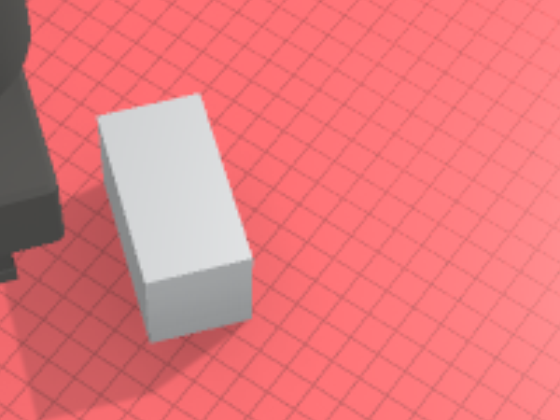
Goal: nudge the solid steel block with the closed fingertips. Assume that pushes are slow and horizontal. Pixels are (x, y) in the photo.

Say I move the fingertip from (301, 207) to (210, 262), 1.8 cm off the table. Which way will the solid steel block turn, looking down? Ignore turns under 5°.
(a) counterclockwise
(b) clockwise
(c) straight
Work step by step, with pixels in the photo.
In the photo, it goes mostly left.
The center of mass is at (174, 218).
The push's line passes below the center of mass.
Pushing left, below the center of mass, turns it clockwise.
Answer: b
